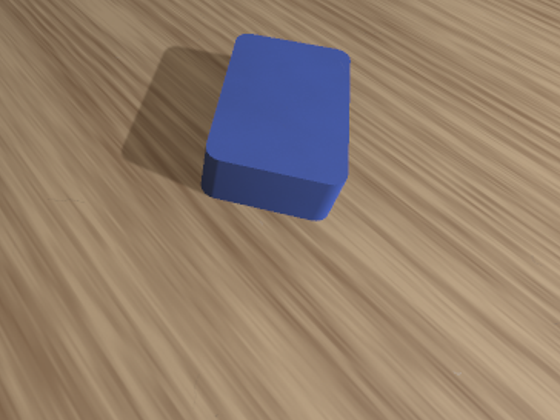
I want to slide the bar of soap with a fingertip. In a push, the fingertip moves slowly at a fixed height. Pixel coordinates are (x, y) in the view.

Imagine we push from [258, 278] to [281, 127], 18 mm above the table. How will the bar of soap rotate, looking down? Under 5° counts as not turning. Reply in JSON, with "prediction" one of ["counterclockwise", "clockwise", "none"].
{"prediction": "none"}
